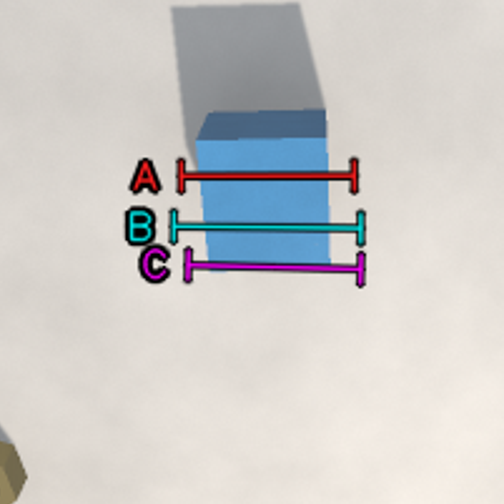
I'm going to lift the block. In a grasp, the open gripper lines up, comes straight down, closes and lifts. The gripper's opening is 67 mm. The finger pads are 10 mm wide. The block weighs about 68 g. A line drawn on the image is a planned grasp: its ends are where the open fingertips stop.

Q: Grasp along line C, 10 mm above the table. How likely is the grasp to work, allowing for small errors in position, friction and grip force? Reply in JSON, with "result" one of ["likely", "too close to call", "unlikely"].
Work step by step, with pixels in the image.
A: Open fingertips: (188, 265) and (360, 269)
Way in: clear.
Between the pads: nothing. They close 5 mm to the side of it.
Answer: {"result": "unlikely"}
